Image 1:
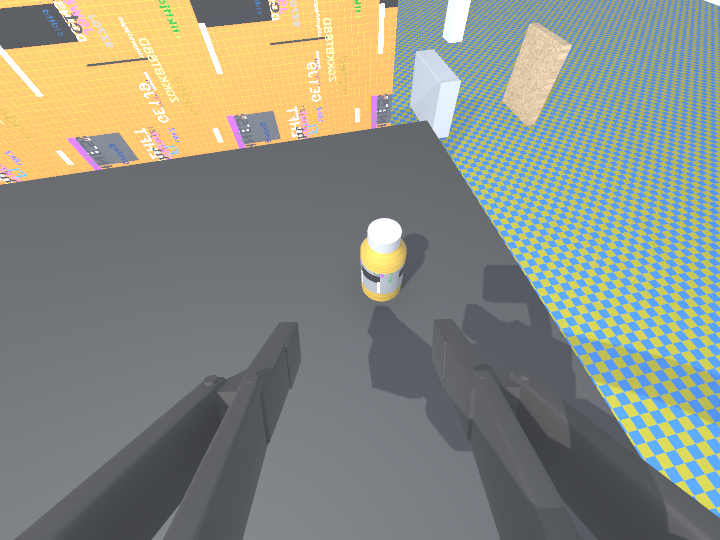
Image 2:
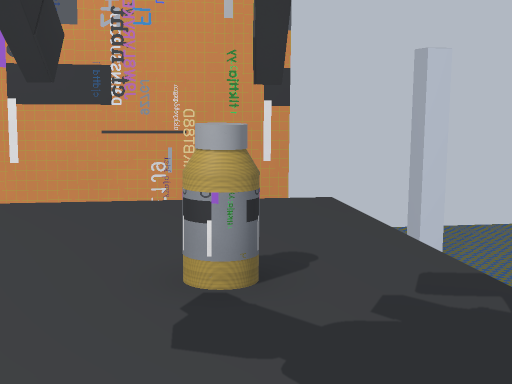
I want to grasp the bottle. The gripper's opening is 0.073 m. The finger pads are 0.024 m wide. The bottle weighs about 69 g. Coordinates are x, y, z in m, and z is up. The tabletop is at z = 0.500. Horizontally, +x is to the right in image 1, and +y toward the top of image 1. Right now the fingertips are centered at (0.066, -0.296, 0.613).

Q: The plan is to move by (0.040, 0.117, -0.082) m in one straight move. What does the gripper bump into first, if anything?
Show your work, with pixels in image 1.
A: Path of the gripper's tip: (365, 340) to (405, 256)
Height above the table: 0.113 m to 0.031 m
After 0.121 m, a finger hits the bottle at (360, 254).
Answer: The bottle
